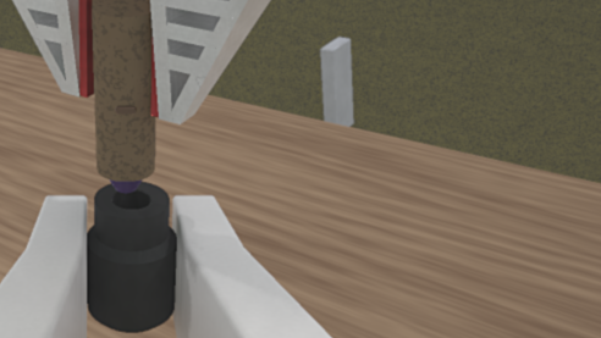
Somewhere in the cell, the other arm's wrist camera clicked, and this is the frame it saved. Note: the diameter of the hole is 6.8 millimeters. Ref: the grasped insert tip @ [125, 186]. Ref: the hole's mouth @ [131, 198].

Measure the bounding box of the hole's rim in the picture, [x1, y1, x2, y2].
[112, 189, 150, 208]
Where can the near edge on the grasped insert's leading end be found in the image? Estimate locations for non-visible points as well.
[125, 193]
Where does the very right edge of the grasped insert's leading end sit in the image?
[137, 186]
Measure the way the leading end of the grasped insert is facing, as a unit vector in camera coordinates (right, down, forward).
[0.02, 0.88, 0.47]
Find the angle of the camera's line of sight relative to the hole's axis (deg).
59.8°
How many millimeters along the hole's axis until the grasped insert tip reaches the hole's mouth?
2 mm
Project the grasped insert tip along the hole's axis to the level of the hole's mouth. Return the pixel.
[125, 197]
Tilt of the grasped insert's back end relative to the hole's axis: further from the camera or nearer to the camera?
Nearer
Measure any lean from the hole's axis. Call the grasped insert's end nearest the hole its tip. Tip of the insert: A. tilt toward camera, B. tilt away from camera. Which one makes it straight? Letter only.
A
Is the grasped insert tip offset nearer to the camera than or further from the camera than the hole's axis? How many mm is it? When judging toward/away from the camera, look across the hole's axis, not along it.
Further, 1 mm
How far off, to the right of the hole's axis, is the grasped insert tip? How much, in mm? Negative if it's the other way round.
-1
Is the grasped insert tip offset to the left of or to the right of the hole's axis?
Left
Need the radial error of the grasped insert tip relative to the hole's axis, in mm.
1 mm
